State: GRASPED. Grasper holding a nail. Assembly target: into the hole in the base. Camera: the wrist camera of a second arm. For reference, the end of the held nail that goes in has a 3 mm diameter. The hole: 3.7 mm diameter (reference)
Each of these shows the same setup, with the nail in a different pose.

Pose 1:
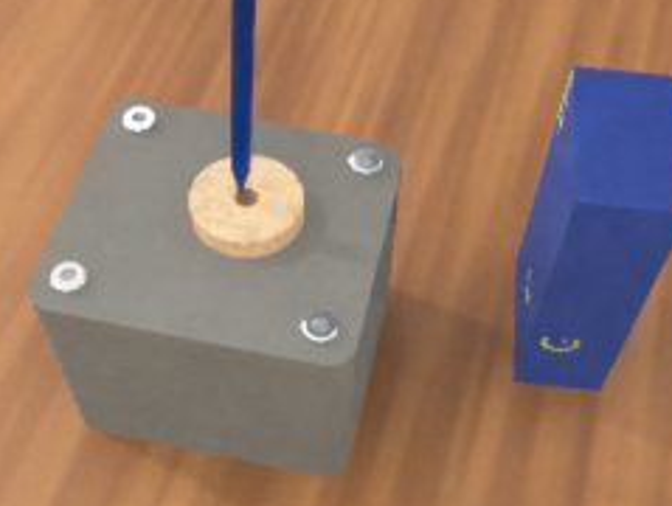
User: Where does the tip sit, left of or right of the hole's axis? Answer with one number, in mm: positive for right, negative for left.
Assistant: -0.8
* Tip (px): (240, 192)
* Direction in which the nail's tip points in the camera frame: [-0.10, 0.60, 0.79]
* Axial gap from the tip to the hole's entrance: 1.6 mm

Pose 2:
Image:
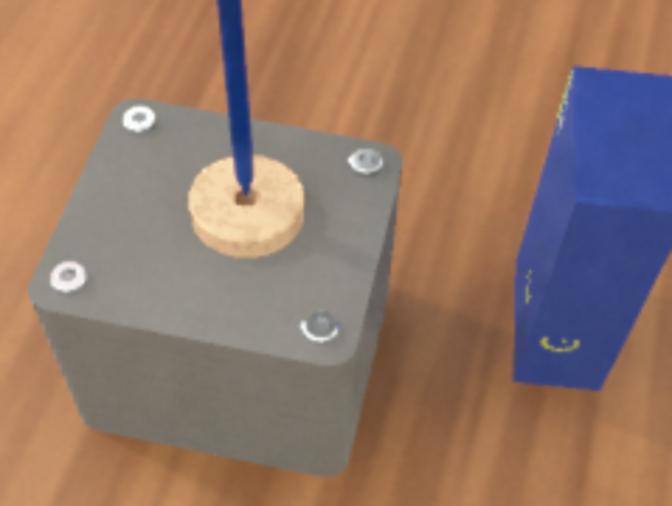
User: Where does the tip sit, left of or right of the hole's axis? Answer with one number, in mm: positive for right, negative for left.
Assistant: 0.0
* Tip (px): (246, 195)
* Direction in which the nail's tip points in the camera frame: [-0.04, 0.50, 0.86]
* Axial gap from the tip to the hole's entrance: 0.1 mm

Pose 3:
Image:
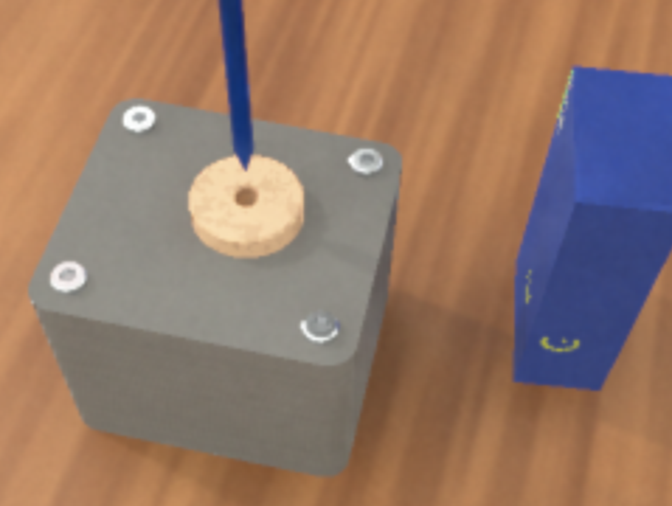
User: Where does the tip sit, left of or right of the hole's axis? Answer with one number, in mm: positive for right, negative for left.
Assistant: 0.2
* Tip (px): (245, 170)
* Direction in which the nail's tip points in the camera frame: [-0.03, 0.51, 0.86]
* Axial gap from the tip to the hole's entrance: 5.3 mm

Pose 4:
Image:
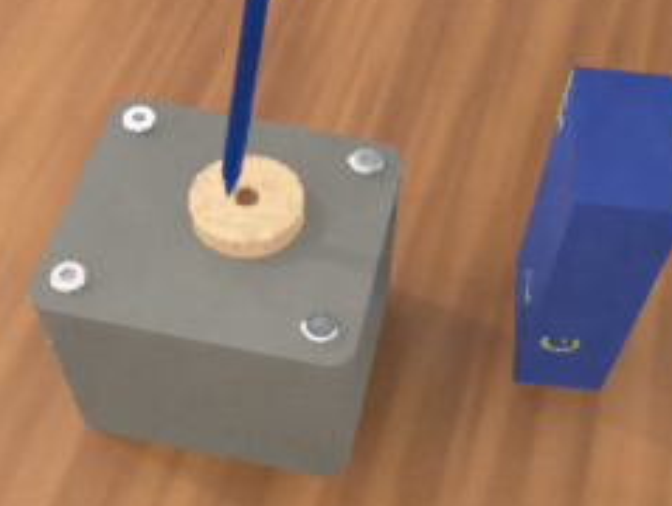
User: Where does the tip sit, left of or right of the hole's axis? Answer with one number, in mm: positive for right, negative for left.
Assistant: -2.7
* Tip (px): (227, 197)
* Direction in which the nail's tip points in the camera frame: [-0.21, 0.66, 0.72]
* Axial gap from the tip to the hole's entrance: 2.4 mm
